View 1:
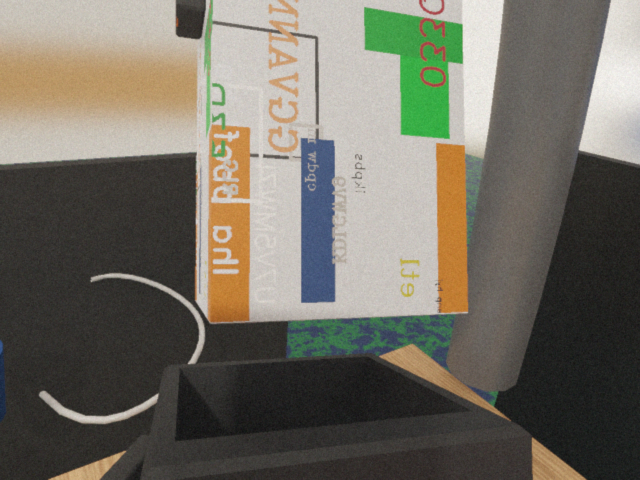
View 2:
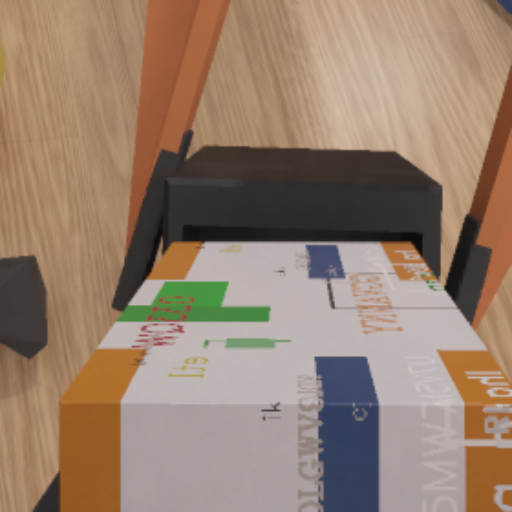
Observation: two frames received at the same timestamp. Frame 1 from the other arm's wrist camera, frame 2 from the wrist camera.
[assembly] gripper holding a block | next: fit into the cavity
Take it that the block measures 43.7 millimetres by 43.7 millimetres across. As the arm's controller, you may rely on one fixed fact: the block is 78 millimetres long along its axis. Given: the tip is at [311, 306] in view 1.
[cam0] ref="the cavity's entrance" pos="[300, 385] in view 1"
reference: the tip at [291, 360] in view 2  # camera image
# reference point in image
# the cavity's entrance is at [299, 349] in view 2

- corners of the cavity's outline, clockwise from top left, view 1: [179, 367], [367, 356], [472, 410], [174, 441]
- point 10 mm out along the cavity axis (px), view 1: [300, 337]
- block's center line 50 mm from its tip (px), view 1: [310, 65]
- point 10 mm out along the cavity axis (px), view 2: [299, 365]
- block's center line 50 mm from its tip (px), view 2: [291, 492]
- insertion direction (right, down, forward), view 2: [0.02, 0.00, 1.00]
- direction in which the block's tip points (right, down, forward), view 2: [0.02, 0.00, 1.00]
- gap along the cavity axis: 17 mm
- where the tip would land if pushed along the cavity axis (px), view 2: [291, 333]
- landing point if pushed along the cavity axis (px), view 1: [311, 389]

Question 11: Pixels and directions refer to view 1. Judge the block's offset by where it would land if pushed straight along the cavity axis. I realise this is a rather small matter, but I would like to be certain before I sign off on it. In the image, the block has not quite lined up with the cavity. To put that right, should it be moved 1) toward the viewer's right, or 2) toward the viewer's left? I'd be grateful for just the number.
2

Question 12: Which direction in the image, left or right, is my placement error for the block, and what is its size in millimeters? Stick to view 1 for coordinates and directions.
Right, 2 mm

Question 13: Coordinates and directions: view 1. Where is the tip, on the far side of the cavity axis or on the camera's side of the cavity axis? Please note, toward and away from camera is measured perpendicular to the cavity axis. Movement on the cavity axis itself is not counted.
camera's side

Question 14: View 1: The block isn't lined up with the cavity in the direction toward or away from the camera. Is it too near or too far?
Too near

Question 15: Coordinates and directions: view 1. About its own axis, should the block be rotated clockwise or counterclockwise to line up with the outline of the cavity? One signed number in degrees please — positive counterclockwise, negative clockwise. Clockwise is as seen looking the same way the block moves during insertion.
-2

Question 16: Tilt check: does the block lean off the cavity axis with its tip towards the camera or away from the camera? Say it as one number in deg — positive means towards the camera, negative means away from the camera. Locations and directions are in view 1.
0

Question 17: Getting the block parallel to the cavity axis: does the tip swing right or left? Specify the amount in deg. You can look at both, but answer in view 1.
0°

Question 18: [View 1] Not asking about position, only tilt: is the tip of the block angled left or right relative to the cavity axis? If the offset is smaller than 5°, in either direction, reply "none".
none
